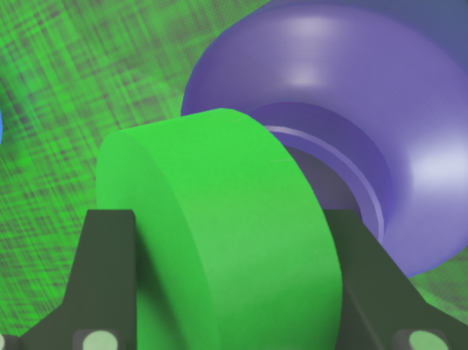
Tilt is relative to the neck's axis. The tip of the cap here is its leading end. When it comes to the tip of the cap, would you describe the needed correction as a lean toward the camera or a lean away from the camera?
Away

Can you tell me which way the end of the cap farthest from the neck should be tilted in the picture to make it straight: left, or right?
Right

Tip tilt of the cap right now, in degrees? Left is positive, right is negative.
-32°

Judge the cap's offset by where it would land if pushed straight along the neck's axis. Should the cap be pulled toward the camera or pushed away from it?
pushed

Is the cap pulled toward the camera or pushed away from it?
pulled

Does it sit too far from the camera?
No.
